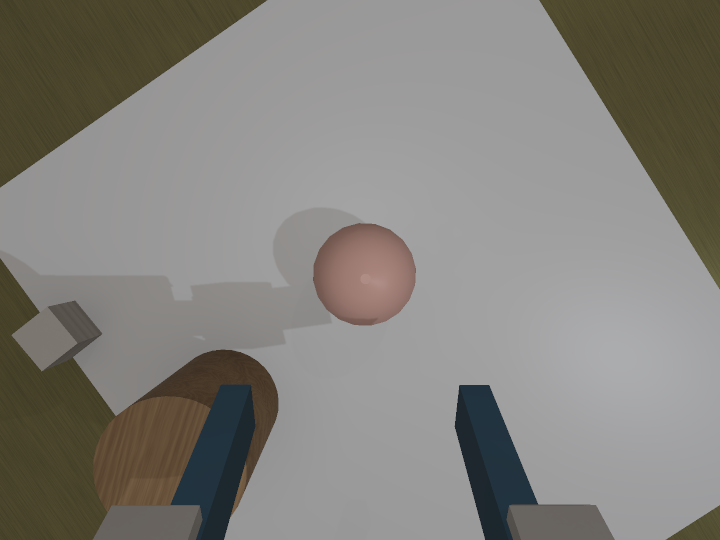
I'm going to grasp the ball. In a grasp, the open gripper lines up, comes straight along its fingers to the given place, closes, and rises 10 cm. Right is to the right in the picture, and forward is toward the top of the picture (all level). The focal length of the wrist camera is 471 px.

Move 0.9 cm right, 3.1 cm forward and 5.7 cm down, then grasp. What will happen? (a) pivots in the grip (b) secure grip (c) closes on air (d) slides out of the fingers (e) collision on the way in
b

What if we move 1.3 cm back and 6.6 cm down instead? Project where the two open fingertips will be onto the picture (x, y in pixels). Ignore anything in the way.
[284, 382] and [426, 383]

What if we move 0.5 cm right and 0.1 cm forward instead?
[269, 400] and [471, 400]
